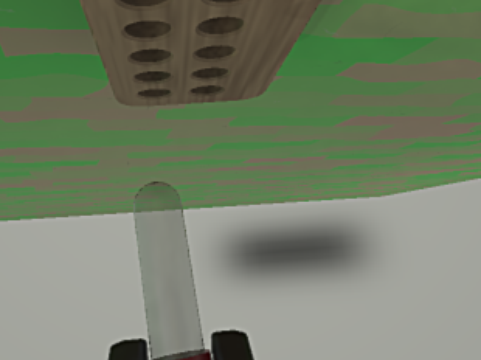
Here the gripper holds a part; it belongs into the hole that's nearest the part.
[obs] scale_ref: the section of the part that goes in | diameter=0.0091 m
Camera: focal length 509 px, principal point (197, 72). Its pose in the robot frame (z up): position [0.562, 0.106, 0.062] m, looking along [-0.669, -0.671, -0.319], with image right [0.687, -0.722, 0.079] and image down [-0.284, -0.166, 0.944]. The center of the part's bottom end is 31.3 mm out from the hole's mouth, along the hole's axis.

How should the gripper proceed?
Swing the part's rear end 5 degrees left and 5 degrees to the far side, pivoting on its tip. Then push it straight in.

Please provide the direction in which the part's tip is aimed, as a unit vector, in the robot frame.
[-0.12, 0.01, -0.99]

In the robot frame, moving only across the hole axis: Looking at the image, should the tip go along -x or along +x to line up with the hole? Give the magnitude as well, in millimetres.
+x, 0.3 mm

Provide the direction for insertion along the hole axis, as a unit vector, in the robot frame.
[0.00, 0.00, -1.00]

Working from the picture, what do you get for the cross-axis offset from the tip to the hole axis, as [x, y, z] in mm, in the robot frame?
[0.3, -0.2, 0.0]

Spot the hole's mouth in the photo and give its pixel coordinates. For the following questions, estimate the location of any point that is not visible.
(148, 31)

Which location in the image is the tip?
(154, 182)

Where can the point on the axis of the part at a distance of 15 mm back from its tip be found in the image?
(165, 265)

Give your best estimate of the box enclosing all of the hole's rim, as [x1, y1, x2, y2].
[124, 21, 171, 40]

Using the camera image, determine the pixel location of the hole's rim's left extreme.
(124, 32)

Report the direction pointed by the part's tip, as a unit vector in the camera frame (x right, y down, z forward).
[-0.17, -0.90, 0.39]

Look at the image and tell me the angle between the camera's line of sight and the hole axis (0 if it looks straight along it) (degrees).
66 degrees

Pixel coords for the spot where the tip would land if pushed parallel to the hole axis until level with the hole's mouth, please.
(146, 32)

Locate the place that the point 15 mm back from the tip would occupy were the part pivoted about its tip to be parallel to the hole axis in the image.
(158, 266)

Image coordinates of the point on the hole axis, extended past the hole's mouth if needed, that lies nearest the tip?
(155, 182)
